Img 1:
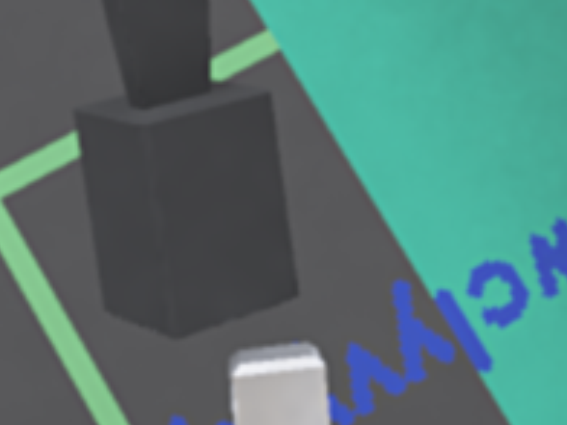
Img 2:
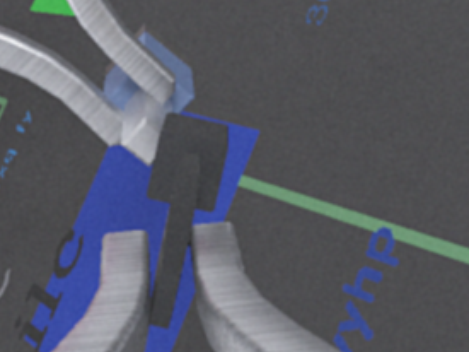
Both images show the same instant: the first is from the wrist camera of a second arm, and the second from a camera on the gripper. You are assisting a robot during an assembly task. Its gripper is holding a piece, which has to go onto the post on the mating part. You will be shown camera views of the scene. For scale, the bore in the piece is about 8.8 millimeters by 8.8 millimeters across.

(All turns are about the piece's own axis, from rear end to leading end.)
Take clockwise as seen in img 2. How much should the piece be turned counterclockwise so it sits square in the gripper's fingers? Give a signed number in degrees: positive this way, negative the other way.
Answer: 17
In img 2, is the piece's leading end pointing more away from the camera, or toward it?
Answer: Away
